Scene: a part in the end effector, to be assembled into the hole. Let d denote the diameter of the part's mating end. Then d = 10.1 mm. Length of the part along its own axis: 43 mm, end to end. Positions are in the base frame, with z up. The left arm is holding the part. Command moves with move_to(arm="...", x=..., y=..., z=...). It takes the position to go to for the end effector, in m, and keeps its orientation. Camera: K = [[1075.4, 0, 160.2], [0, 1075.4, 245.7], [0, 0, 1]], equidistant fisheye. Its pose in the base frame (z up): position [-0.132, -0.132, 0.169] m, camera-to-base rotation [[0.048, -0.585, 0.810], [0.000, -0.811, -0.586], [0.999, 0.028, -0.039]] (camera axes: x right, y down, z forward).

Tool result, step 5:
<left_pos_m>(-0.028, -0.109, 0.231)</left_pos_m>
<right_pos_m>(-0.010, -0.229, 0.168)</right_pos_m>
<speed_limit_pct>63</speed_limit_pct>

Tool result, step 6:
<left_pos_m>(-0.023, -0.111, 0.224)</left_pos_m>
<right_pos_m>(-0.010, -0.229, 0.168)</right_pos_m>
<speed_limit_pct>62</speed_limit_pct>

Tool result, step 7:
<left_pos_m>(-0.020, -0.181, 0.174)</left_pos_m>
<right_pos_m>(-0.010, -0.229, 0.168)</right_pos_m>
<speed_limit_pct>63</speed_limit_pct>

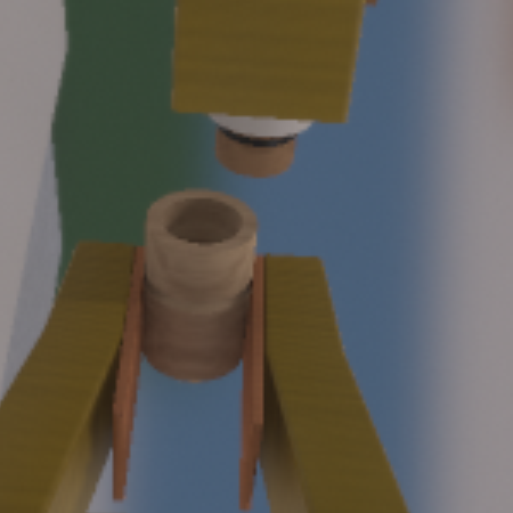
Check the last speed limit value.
63%

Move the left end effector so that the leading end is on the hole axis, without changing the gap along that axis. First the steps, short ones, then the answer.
Now at (-0.020, -0.181, 0.174)
Move by (0.000, 0.000, -0.006)
x: -0.020 + 0.000 = -0.020
y: -0.181 + 0.000 = -0.181
z: 0.174 - 0.006 = 0.168
Final answer: move_to(arm="left", x=-0.020, y=-0.181, z=0.168)

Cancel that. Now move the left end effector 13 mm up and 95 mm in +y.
move_to(arm="left", x=-0.020, y=-0.086, z=0.187)
